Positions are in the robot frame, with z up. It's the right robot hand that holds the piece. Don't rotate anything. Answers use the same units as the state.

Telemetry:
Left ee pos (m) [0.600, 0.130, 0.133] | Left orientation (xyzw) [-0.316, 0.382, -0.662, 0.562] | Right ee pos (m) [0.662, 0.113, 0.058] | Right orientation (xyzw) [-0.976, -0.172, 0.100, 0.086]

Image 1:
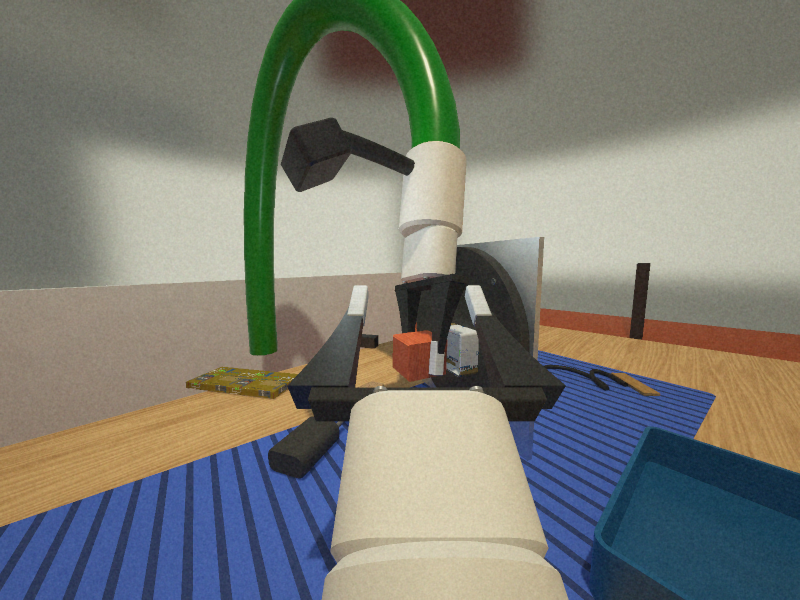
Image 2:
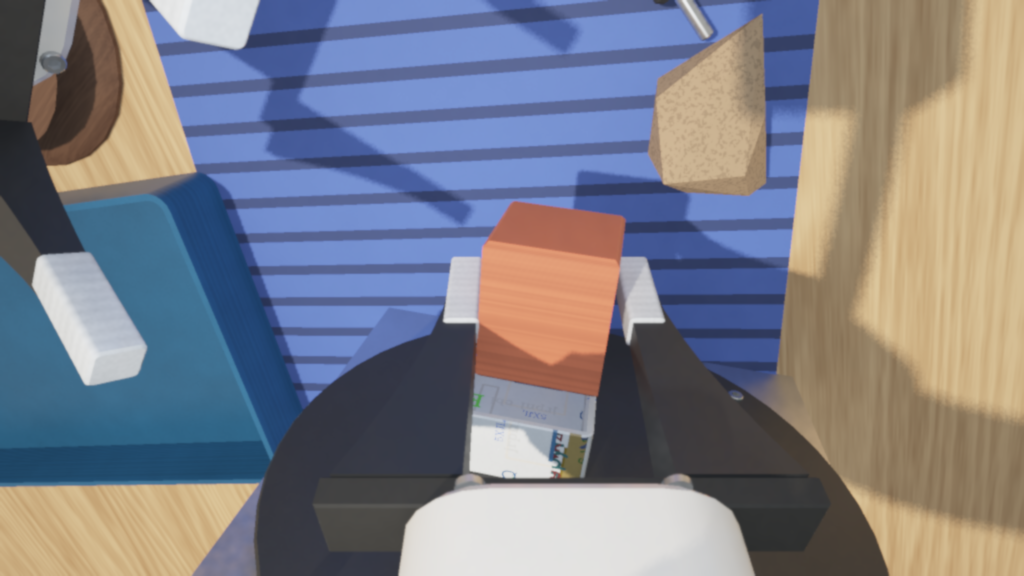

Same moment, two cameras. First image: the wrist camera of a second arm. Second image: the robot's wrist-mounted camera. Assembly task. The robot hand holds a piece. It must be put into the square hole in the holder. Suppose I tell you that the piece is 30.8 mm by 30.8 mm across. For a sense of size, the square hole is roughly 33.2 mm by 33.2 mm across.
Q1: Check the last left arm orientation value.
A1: [-0.316, 0.382, -0.662, 0.562]

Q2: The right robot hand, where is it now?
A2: [0.662, 0.113, 0.058]
